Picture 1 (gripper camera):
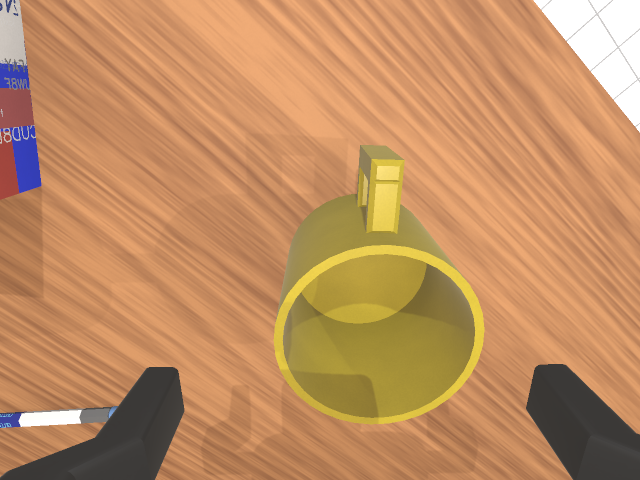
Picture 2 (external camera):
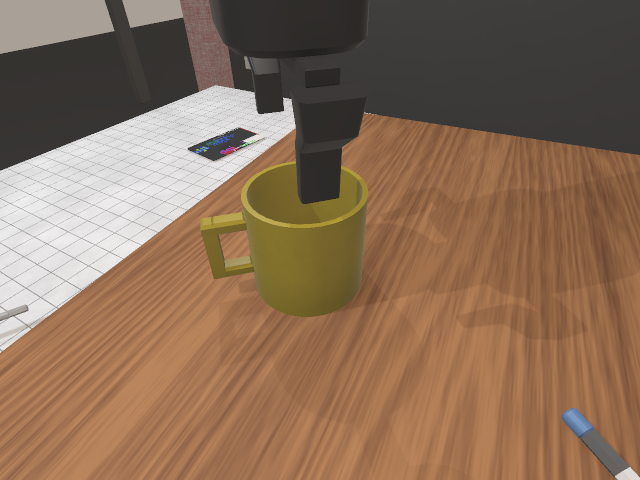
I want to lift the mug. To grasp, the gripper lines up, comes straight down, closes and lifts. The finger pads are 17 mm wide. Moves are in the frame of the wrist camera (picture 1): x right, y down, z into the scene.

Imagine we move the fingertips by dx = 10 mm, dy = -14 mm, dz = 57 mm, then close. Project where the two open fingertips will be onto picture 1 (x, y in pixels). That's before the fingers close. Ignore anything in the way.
[250, 309] and [482, 307]

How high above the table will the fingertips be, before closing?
56 mm

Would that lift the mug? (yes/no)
yes
